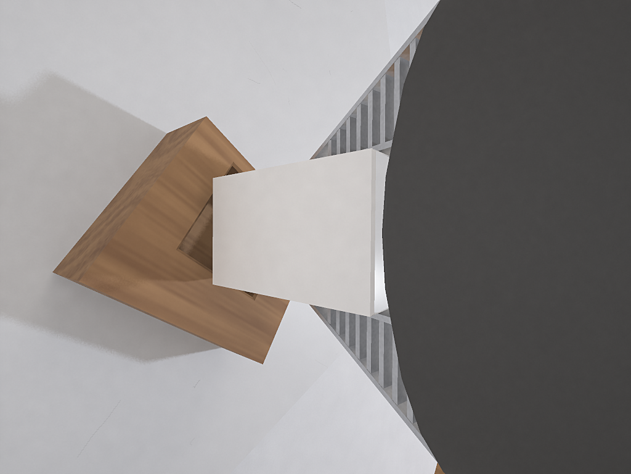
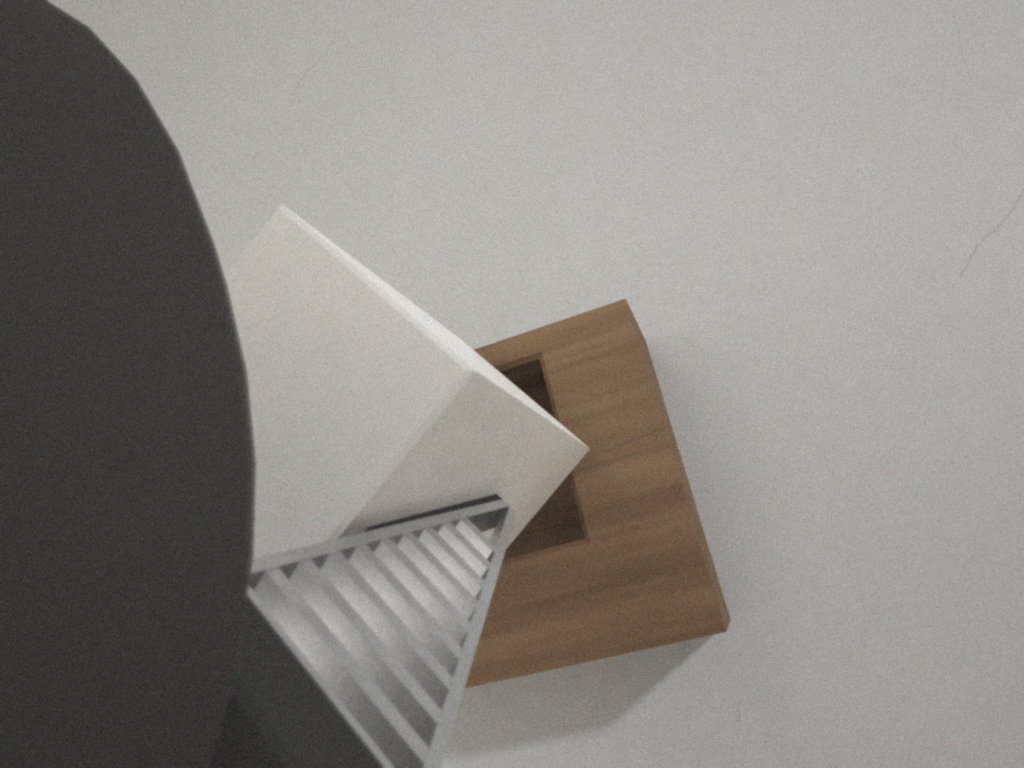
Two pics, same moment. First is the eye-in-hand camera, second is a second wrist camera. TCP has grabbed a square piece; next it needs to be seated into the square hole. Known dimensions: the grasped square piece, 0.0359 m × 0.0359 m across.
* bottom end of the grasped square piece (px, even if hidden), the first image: (253, 231)
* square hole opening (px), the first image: (244, 233)
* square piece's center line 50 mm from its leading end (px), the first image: (368, 232)
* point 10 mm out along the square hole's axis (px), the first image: (261, 233)
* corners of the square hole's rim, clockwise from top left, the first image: (233, 165), (289, 223), (254, 297), (180, 248)
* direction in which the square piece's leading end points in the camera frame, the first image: [-0.78, -0.02, 0.63]
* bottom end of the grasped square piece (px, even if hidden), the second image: (463, 461)
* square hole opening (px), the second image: (473, 469)
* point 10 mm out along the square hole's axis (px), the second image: (454, 463)
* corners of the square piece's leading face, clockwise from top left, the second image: (460, 343), (585, 449), (468, 590), (353, 472)
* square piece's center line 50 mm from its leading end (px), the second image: (324, 414)
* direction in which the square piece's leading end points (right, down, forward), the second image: [0.31, 0.22, 0.93]
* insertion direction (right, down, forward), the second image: [0.31, 0.23, 0.92]
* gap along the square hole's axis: 4.7 mm
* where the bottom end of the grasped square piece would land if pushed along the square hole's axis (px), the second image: (472, 464)
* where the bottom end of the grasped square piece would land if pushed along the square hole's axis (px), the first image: (245, 231)
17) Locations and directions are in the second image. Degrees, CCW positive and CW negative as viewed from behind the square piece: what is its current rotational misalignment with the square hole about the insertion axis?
34°
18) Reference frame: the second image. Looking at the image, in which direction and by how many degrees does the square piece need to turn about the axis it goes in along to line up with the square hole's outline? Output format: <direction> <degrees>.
clockwise 34
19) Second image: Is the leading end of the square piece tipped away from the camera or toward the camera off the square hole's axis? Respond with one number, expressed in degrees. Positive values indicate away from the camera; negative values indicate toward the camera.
0
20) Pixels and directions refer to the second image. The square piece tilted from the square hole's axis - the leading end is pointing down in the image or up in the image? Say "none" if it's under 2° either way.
none
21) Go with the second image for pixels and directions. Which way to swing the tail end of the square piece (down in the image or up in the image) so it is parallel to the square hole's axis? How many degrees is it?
0°
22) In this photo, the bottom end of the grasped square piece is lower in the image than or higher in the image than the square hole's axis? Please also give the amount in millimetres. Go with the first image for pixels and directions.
higher, 0.8 mm
